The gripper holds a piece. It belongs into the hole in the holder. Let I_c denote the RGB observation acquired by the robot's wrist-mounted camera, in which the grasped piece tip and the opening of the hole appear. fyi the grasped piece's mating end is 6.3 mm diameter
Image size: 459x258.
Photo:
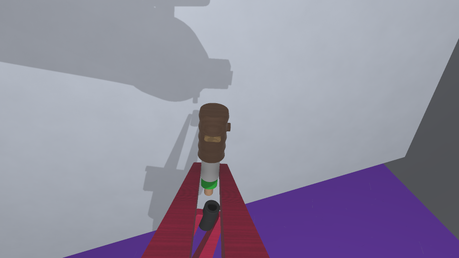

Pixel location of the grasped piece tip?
(208, 192)
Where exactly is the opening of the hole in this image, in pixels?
(212, 206)
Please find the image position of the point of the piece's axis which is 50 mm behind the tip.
(212, 137)
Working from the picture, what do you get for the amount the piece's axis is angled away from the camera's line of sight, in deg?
39 degrees
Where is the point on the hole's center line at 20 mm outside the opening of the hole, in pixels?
(218, 189)
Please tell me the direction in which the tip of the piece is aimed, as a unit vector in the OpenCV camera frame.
[-0.10, 0.81, 0.58]
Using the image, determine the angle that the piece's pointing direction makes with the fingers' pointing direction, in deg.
72 degrees
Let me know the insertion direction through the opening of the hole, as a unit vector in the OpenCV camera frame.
[-0.27, 0.78, 0.56]
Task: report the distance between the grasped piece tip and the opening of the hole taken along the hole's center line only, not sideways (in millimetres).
11 mm
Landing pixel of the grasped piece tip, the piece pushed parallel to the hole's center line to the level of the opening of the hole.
(205, 201)
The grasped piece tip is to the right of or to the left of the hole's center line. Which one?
left
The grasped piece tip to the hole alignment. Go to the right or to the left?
right
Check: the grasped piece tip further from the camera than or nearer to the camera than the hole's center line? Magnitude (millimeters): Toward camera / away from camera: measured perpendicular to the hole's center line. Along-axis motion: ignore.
further, 2 mm
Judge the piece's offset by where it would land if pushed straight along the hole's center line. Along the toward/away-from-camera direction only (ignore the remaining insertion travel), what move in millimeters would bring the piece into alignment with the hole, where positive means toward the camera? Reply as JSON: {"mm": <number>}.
{"mm": 2}
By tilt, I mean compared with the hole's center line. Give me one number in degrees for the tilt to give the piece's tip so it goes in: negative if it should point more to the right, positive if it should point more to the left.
+9°
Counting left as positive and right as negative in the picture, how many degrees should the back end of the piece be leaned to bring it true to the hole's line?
-9°
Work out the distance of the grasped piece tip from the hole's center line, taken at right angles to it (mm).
6 mm
